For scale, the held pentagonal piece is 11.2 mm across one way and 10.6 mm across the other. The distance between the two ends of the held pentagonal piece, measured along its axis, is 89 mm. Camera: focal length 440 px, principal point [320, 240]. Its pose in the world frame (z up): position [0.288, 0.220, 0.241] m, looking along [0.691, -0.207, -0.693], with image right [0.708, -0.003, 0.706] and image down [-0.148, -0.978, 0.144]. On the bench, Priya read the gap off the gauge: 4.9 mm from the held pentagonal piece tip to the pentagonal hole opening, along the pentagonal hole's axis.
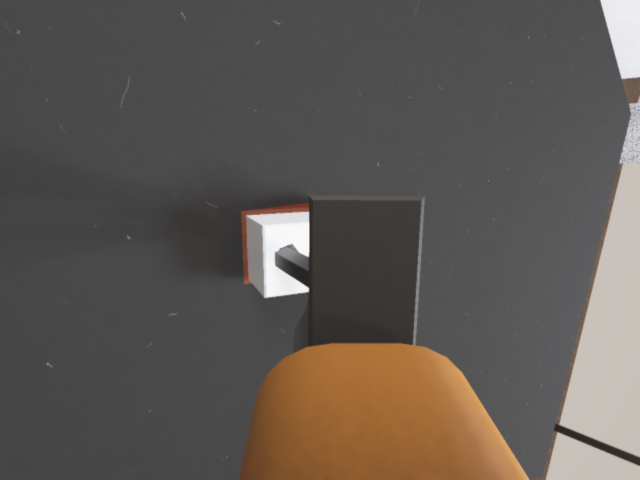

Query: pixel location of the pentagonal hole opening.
[288, 254]
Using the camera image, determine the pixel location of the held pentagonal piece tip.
[283, 258]
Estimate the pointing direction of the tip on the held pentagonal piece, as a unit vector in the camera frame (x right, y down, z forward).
[-0.37, -0.12, 0.92]
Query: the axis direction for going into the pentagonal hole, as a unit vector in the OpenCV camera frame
[-0.38, -0.19, 0.90]
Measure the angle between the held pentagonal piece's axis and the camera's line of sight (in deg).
19
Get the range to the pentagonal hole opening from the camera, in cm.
22.3 cm
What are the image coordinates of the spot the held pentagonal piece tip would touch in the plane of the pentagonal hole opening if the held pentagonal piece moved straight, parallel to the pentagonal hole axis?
[280, 255]
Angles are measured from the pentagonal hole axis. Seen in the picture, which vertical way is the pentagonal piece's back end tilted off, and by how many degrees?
Up, 4°
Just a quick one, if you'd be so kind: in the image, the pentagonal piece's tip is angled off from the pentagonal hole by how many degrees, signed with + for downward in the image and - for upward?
+4°
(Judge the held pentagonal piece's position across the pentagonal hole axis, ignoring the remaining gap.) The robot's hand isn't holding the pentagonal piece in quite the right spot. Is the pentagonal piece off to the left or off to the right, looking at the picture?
It's off to the left.
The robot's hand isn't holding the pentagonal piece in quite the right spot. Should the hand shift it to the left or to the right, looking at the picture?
It should shift it to the right.
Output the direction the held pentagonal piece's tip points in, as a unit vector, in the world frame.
[0.40, -0.07, -0.92]
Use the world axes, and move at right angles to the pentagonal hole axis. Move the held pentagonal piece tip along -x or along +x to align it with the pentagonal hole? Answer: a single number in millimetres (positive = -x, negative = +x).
-3.9
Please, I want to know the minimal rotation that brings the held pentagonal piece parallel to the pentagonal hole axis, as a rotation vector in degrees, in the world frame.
[4, 1, 1]
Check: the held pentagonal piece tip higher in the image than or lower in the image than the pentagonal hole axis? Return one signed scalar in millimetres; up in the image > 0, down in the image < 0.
-0.2
